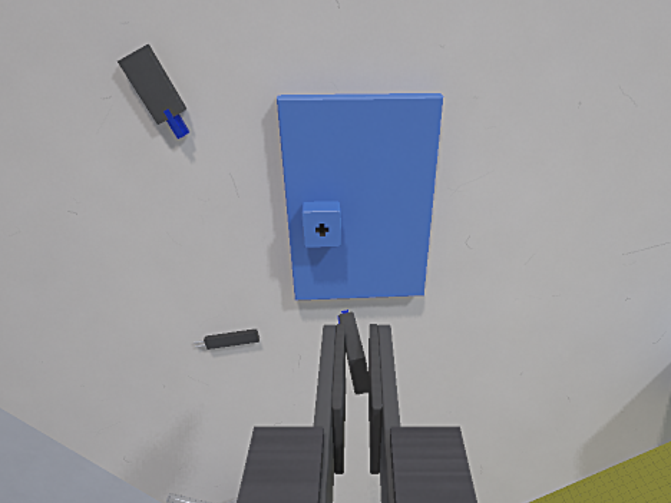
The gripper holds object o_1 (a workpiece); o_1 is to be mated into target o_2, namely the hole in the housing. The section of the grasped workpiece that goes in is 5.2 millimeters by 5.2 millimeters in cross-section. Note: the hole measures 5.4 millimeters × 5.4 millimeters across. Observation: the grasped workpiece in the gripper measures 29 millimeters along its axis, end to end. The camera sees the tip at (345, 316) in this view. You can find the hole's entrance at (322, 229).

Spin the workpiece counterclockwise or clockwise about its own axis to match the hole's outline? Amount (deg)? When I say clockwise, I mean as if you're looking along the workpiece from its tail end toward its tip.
Can't tell exactly from this view: probably between 22° clockwise and 6° counterclockwise. I'd look again from closer, or from another side.

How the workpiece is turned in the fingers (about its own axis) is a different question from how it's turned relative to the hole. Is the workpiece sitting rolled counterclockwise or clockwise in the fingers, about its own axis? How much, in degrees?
Hard to tell from this view: somewhere between 12° clockwise and 15° counterclockwise. A closer look or another angle would help.

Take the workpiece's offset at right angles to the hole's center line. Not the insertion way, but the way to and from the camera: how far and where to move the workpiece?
2.9 mm closer to the camera

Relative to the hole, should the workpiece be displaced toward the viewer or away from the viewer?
Toward the viewer

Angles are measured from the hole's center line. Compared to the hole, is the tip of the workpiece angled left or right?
Left.

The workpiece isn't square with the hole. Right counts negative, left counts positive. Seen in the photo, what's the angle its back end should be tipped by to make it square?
4°

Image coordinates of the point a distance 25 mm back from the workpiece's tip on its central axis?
(357, 366)

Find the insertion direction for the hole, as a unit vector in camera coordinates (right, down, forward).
[-0.07, -0.62, 0.78]

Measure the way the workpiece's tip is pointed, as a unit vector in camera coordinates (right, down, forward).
[-0.15, -0.61, 0.78]

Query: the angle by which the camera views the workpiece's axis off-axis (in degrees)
33°

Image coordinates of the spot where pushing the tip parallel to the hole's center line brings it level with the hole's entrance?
(337, 235)

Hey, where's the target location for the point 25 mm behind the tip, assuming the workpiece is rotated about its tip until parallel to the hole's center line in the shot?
(350, 367)
